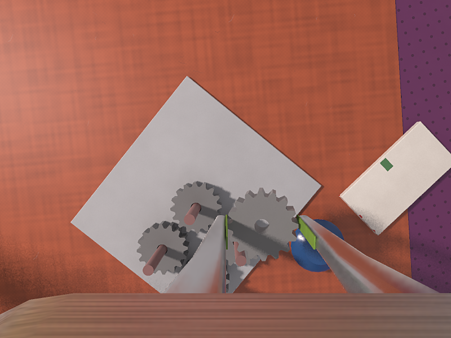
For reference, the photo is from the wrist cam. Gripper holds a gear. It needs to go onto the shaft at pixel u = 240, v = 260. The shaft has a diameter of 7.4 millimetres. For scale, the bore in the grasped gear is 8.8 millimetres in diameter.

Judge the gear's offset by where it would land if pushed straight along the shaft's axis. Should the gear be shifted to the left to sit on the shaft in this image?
Yes

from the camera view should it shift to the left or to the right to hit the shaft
to the left

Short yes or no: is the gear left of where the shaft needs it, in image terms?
No

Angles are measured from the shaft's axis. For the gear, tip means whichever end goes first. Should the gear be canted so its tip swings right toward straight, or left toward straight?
Left

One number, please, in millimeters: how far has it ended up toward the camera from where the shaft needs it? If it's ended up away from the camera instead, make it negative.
+25 mm

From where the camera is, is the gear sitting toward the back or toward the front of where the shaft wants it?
front
